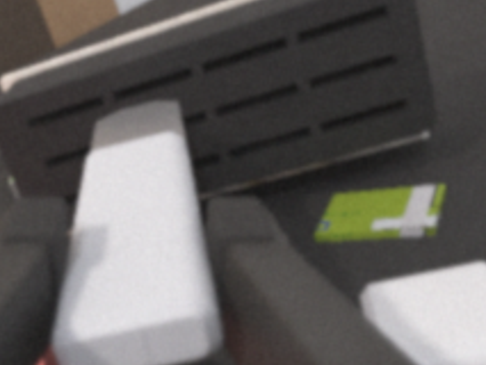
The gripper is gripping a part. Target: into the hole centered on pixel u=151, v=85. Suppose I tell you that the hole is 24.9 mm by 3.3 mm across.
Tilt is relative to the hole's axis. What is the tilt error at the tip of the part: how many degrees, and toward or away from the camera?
4° away from the camera
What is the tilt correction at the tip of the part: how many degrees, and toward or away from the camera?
4° toward the camera
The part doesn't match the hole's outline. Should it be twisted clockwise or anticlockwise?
anticlockwise
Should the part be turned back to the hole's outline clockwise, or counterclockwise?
counterclockwise
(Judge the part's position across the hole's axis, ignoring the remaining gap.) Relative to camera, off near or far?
Far
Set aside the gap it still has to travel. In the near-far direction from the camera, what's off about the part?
It's too far from the camera.
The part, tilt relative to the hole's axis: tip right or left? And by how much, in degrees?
left, 5°
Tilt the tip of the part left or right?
Right
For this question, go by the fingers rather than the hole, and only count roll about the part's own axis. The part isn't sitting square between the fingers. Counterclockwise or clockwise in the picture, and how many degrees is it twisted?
Counterclockwise, 15°
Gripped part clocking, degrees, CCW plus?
+15°
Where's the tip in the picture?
(137,107)
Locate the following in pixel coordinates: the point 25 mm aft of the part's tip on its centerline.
(137,133)
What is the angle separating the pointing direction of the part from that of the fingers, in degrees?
0°
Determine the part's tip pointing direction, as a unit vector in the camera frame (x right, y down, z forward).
[0.00, -0.41, 0.91]
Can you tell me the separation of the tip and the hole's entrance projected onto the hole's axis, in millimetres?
8.2 mm
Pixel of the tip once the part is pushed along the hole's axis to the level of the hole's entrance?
(140,99)
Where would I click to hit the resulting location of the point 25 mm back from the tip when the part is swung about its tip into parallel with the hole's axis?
(127,136)
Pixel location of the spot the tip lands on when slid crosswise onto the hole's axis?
(149,93)
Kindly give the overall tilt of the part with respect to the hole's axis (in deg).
6°
